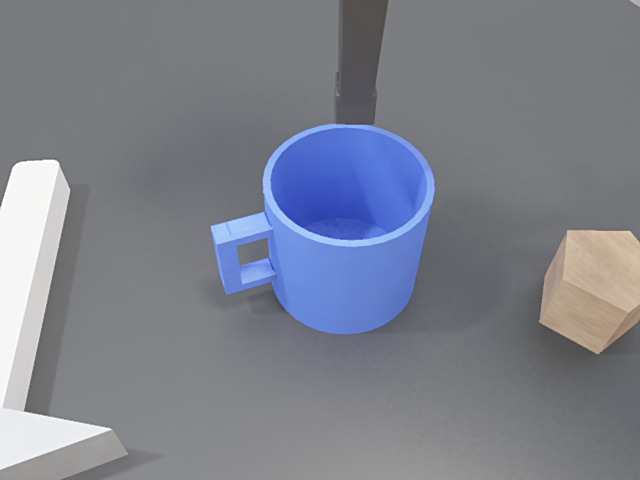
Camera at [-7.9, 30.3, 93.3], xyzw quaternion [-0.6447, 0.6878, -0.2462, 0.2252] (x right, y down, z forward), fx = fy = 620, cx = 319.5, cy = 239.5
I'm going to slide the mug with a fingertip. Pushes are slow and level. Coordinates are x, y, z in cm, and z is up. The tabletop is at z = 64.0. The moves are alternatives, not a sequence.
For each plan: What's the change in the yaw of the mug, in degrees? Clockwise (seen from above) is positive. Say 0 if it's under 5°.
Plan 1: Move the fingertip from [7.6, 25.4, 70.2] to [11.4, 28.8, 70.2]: 24
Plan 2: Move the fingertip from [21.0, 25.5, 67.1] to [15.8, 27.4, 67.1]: 0
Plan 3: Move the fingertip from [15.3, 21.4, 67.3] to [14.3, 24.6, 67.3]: 0
